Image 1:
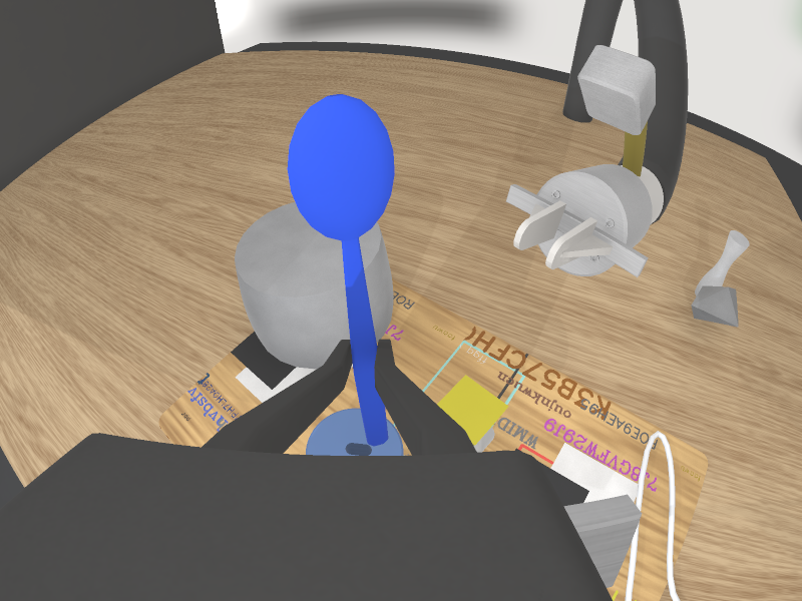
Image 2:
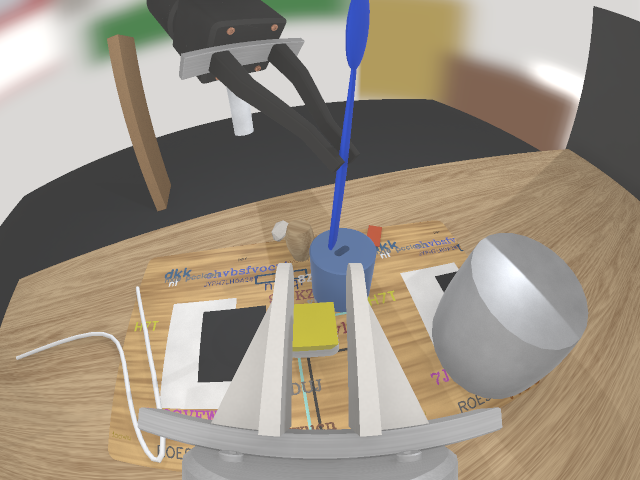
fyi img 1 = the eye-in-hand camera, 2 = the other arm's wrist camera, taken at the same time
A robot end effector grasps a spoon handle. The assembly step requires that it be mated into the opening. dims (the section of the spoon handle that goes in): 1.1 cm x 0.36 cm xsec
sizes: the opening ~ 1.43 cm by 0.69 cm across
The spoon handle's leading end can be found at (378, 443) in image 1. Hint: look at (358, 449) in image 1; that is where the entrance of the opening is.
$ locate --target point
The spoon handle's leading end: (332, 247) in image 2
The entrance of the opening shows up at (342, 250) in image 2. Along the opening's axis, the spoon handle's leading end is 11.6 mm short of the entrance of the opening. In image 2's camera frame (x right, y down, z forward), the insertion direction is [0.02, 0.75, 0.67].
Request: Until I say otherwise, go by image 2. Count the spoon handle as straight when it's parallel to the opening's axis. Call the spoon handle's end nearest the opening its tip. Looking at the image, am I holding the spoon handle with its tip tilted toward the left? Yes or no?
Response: Yes
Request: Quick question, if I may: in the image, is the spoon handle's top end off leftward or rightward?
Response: It is off 5° rightward.
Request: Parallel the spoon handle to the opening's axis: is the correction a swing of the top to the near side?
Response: no
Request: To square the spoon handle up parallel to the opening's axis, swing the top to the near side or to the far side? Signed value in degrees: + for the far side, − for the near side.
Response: 4
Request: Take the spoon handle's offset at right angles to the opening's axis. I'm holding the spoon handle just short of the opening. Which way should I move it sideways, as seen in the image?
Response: Right.
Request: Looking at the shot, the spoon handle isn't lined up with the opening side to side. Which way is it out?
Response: Left
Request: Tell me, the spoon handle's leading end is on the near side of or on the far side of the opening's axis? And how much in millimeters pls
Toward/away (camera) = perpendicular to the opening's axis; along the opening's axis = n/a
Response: 8 mm to the near side
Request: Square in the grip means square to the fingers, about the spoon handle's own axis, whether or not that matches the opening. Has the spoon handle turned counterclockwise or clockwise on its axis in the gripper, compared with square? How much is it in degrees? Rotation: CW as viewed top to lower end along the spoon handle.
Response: 16 deg counterclockwise
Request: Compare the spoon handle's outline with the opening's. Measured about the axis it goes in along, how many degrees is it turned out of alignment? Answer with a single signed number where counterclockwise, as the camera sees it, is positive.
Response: +23 degrees
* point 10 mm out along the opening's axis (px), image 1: (356, 442)
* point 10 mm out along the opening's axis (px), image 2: (342, 241)
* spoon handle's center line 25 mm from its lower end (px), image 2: (335, 221)
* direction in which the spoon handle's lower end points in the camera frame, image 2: [-0.06, 0.70, 0.71]
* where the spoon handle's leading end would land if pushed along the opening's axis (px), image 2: (331, 258)
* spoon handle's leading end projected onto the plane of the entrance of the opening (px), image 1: (379, 450)
